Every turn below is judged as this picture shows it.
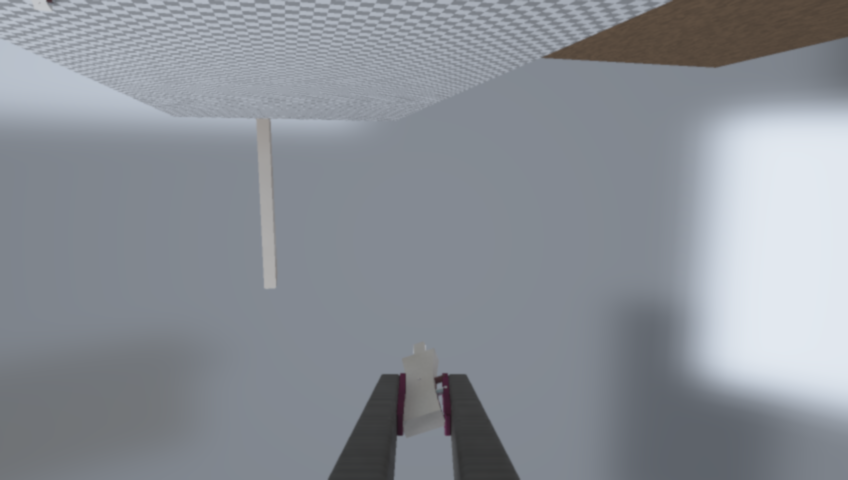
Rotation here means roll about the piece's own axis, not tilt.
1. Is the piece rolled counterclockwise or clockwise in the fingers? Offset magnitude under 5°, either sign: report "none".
counterclockwise
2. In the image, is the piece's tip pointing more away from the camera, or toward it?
away
